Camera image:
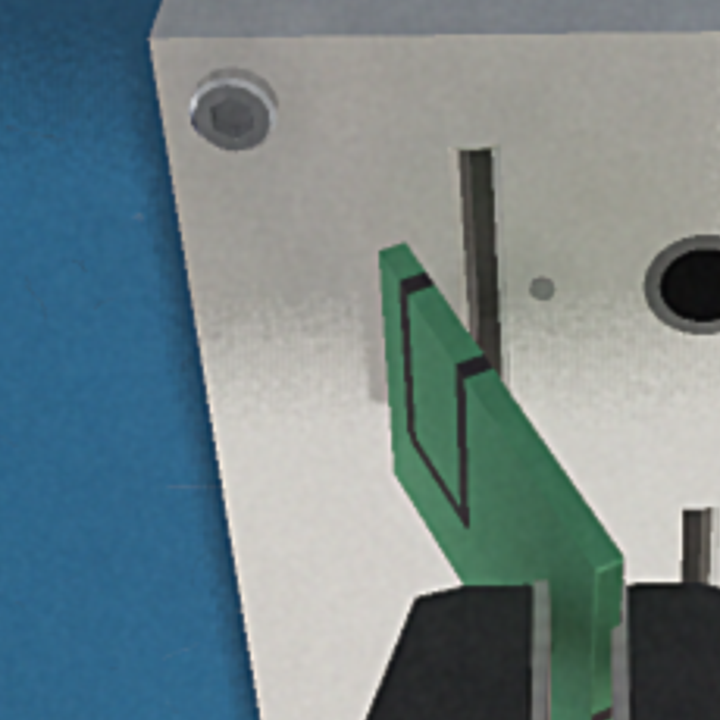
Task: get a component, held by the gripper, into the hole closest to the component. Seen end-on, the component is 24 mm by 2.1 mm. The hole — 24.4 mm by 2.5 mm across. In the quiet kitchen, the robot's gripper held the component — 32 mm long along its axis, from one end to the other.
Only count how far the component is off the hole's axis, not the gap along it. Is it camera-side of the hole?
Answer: No.
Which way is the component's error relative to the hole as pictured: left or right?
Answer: Left
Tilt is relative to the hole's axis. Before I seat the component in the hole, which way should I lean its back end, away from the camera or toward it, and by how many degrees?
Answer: Toward the camera, by 5.9 degrees.
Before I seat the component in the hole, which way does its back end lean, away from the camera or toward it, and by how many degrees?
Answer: Away from the camera, by 5.9 degrees.
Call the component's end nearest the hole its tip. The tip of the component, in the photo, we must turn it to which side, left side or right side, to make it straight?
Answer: right
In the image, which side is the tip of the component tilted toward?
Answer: Left
